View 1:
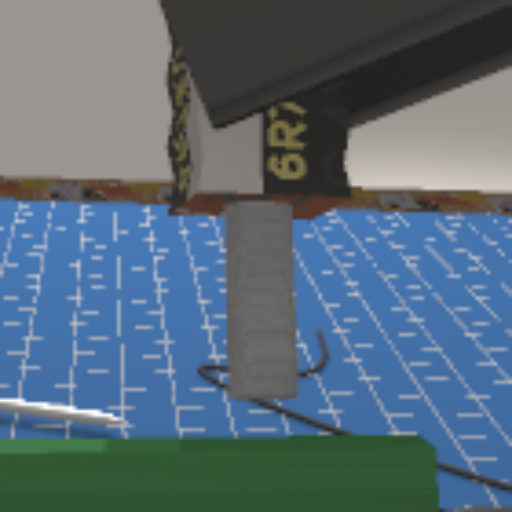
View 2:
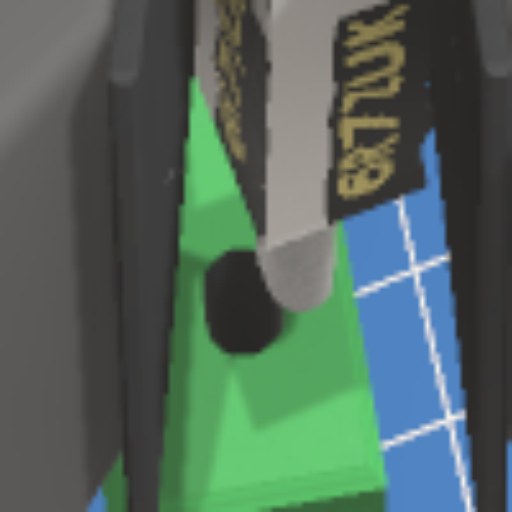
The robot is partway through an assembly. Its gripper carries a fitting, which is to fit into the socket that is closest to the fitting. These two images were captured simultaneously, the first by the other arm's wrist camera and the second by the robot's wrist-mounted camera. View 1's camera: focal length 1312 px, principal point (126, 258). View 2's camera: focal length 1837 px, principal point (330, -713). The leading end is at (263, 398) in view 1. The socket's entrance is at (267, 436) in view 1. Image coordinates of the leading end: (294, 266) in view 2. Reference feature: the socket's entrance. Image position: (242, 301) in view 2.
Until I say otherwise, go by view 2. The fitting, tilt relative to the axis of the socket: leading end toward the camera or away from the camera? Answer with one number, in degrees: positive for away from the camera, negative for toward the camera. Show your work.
Leading end at (294, 266)
20 mm back along its center line: (303, 57)
If it were straight, that would be at (289, 59)
The difference has a component of 1.1 px away from the camera
At about 17.63 px/mm, that's 1.1 / 17.63 = 0.1 mm
Its tail end leans asin(0.1 / 20) = 0° that way
Final answer: 0
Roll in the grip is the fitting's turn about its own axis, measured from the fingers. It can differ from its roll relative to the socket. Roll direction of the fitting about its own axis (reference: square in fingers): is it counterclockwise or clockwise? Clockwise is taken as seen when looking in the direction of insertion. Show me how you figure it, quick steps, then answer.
Across its leading end, its midline runs from (264, 279) to (325, 254)
Square in the fingers, that would run from (261, 267) to (327, 266)
So it's rolled about 21° counterclockwise
Final answer: Counterclockwise
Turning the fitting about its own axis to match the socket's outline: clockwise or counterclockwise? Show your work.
Across its leading end, its midline runs from (264, 279) to (325, 254)
Matched to the socket, that would run from (262, 271) to (327, 262)
So it's rolled about 14° counterclockwise
Final answer: Clockwise
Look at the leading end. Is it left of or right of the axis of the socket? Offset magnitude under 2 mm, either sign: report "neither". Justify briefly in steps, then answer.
Leading end at (294, 266), socket at (242, 301)
Gap along the axis ≈ 2.9 mm
Pushed straight in, it lands at (295, 293)
Its miss has a component of 53.0 px right
Scale that way ≈ 17.22 px/mm
Offset = 53.0 / 17.22 = 3.1 mm
Final answer: Right
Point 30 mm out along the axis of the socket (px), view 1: (257, 49)
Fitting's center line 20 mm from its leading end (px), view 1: (256, 148)
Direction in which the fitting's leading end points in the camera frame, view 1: [0.01, 0.99, -0.17]
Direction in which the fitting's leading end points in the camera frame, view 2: [-0.03, 0.83, 0.55]
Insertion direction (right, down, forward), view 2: [0.00, 0.83, 0.56]
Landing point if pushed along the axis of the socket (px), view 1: (264, 436)
